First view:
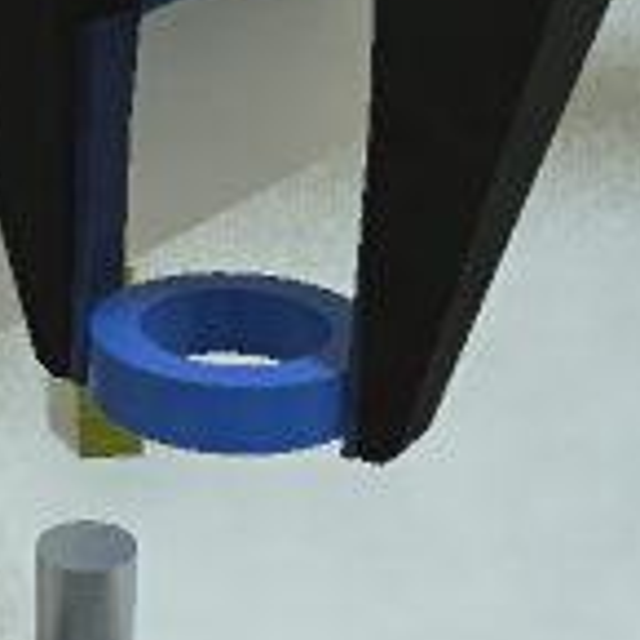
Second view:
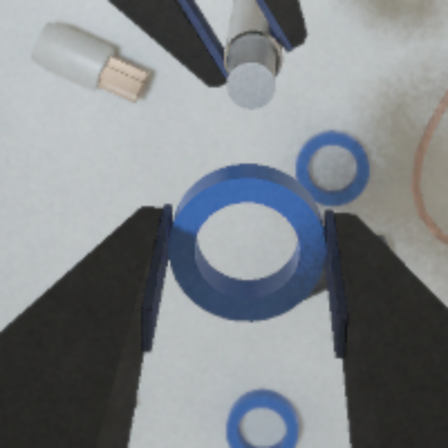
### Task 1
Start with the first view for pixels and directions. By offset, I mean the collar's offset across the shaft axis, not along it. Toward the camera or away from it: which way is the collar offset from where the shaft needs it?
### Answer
Away
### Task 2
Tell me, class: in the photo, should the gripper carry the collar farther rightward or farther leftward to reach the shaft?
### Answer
It should carry it farther leftward.
